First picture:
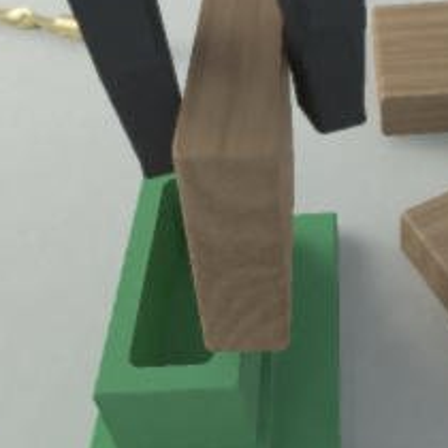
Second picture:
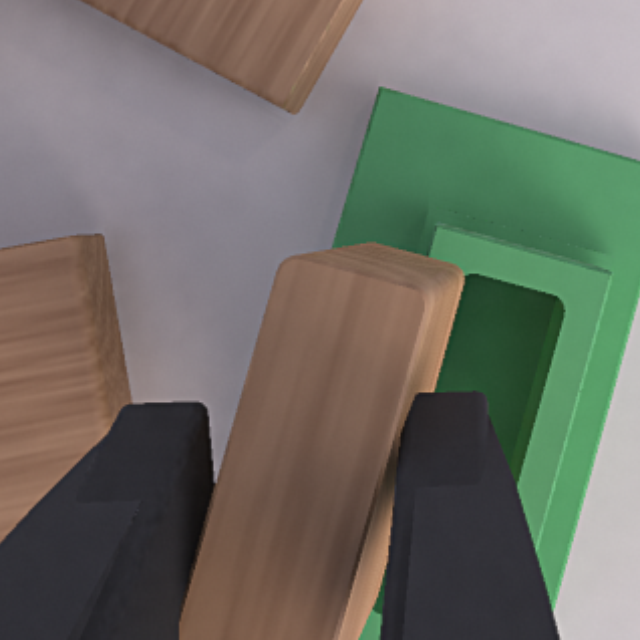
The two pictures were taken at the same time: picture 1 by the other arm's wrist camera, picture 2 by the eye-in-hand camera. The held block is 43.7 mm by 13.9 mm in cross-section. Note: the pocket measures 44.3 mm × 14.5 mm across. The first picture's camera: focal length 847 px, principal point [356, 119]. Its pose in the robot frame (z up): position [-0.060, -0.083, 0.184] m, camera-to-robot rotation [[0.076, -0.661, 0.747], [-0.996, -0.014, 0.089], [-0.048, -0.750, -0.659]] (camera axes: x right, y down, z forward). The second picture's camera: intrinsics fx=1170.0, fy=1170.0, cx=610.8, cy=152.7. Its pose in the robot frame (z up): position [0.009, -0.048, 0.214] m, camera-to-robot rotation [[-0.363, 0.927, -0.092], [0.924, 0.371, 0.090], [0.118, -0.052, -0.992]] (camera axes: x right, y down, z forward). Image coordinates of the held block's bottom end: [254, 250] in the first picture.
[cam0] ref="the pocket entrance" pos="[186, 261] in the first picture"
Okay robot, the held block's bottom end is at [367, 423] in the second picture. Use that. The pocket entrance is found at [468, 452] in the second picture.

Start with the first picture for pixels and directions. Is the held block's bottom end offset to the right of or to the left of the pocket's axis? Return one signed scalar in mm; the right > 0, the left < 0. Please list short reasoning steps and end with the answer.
Leading end at [254, 250], pocket at [186, 261]
Gap along the axis ≈ 3.2 mm
Pushed straight in, it lands at [256, 261]
Its miss has a component of 68.6 px to the right
Scale that way ≈ 5.5 px/mm
Offset = 68.6 / 5.5 = 12.5 mm
Final answer: 12.5
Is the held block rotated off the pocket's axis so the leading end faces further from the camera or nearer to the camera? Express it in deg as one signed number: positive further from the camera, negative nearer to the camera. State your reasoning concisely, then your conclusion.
Leading end at [254, 250]
30 mm back along its center line: [242, 125]
If it were straight, that would be at [230, 128]
The difference has a component of 0.2 px further from the camera
At about 4.11 px/mm, that's 0.2 / 4.11 = 0.0 mm
Its rear end leans asin(0.0 / 30) = 0° that way
Final answer: 0
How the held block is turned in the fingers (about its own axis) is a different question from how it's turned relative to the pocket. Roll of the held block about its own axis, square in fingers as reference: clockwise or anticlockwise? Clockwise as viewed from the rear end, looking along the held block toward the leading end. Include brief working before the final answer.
Across its leading end, its midline runs from [216, 251] to [292, 249]
Square in the fingers, that would run from [216, 259] to [291, 241]
So it's rolled about 16° clockwise
Final answer: clockwise
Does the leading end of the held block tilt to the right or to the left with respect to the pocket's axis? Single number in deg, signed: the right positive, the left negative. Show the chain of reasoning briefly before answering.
Leading end at [254, 250]
30 mm back along its center line: [242, 125]
If it were straight, that would be at [230, 128]
The difference has a component of 12.5 px to the right
At about 6.33 px/mm, that's 12.5 / 6.33 = 2.0 mm
Its rear end leans asin(2.0 / 30) = 4° that way, so its leading end points to the left
Final answer: -4
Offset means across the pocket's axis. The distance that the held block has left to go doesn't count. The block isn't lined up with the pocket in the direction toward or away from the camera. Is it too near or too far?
Too near
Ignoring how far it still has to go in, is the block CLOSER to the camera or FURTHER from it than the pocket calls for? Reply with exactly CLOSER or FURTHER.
CLOSER
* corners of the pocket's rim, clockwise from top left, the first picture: [164, 178], [234, 175], [213, 363], [126, 368]
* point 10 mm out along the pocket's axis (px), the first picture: [176, 225]
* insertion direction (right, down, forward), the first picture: [0.05, 0.75, 0.66]
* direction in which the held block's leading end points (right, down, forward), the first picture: [-0.01, 0.76, 0.64]
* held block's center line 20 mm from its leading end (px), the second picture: [337, 457]
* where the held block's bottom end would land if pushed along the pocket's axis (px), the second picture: [369, 419]
